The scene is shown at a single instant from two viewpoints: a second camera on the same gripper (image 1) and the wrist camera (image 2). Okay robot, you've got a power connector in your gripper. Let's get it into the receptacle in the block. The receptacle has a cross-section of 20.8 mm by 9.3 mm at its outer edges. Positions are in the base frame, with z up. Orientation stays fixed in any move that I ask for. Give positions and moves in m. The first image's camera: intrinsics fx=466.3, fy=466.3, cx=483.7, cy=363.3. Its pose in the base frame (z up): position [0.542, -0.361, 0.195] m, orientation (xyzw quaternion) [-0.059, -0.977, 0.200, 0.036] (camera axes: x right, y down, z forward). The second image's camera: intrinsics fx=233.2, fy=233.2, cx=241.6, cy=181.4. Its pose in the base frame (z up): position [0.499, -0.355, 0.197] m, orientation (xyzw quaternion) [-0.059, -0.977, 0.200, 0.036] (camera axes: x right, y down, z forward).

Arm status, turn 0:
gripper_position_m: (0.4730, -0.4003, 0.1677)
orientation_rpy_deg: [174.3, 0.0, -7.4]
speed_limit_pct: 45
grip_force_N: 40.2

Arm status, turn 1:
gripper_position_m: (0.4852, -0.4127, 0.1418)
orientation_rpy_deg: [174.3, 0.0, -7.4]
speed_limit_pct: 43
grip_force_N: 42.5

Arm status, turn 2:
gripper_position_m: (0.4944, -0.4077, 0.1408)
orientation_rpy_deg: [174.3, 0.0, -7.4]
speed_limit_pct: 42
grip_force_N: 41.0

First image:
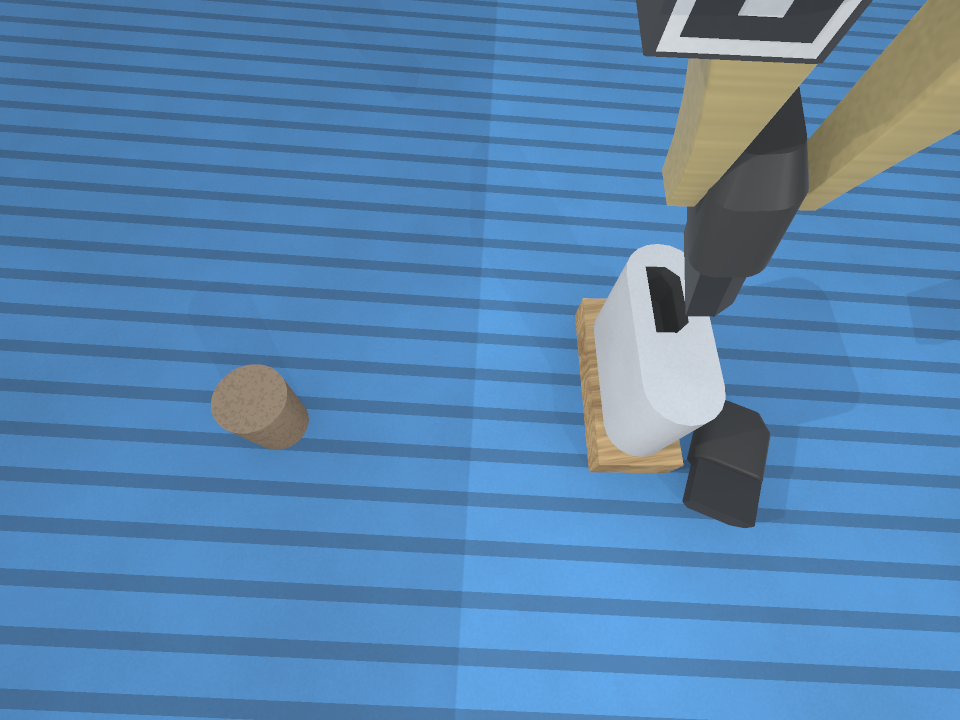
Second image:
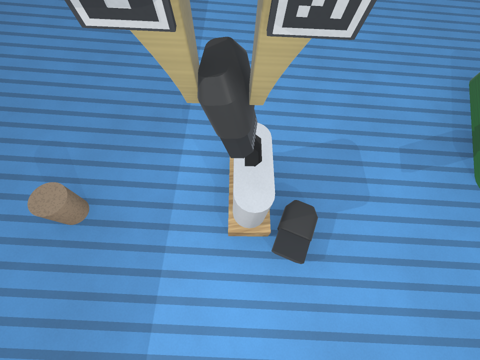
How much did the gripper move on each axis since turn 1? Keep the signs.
(0.0092, 0.0050, -0.0010)

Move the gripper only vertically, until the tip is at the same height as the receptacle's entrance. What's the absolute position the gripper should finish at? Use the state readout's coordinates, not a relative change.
(0.4944, -0.4077, 0.1109)

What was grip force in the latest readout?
41.0 N
